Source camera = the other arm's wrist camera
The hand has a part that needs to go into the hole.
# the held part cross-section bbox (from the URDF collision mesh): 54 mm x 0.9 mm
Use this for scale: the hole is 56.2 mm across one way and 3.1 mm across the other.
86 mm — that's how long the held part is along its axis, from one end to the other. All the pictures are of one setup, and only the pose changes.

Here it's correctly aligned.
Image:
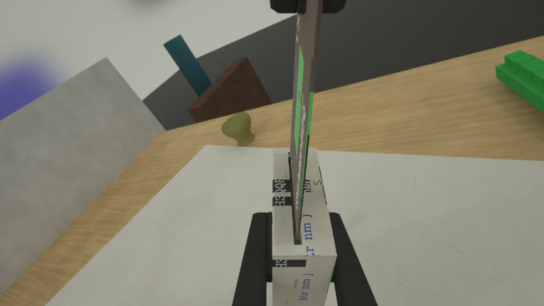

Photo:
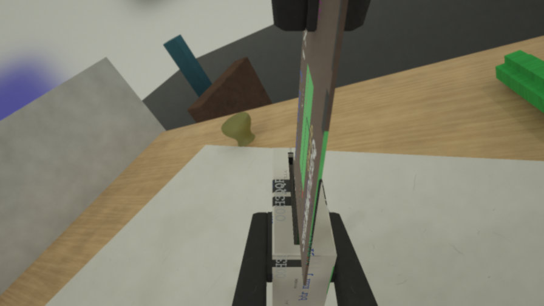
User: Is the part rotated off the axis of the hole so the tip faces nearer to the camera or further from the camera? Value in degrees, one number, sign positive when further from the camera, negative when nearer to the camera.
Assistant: 0
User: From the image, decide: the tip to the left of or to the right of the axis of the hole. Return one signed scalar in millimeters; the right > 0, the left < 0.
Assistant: 3.1
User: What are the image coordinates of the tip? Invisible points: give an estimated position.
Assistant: (298, 219)
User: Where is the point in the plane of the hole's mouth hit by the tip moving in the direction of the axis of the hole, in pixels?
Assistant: (298, 223)
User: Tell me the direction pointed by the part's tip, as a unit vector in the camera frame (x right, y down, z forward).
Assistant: [0.00, 0.78, 0.63]

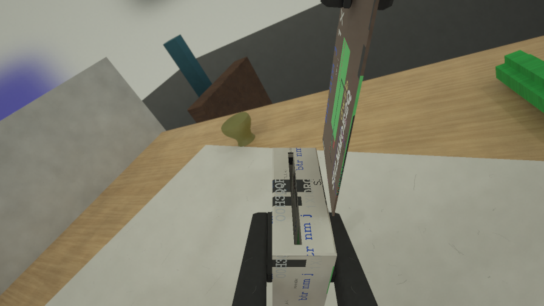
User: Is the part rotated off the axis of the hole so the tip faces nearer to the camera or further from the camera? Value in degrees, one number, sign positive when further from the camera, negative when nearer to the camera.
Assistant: 0
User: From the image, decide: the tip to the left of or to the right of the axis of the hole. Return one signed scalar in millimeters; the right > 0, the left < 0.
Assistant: 14.5
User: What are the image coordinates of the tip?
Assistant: (327, 172)
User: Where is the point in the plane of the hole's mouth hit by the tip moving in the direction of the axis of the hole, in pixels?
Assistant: (327, 172)
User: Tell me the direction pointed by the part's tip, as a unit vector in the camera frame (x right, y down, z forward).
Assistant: [0.00, 0.78, 0.63]

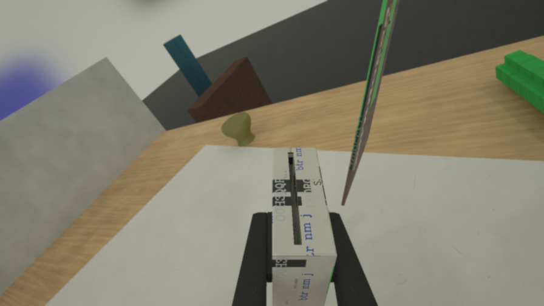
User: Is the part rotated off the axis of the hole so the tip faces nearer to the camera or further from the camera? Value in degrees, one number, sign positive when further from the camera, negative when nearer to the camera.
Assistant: -12
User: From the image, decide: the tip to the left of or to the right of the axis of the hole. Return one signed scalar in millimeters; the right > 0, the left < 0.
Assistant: 23.6
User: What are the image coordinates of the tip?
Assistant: (357, 165)
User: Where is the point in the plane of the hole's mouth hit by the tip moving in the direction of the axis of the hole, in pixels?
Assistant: (346, 210)
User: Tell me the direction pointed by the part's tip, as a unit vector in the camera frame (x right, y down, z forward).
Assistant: [-0.05, 0.89, 0.46]

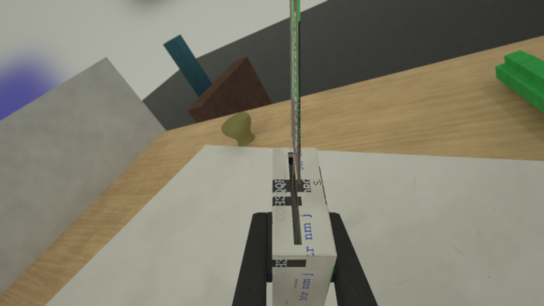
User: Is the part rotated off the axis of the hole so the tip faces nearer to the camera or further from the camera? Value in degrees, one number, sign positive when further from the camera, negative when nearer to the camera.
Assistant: -20
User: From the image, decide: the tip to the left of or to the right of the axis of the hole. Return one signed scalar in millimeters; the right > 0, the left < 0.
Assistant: -0.4
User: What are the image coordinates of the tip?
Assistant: (295, 156)
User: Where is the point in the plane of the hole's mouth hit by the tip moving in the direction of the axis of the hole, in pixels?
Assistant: (293, 189)
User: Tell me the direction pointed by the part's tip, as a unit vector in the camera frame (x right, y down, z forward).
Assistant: [0.03, 0.95, 0.32]
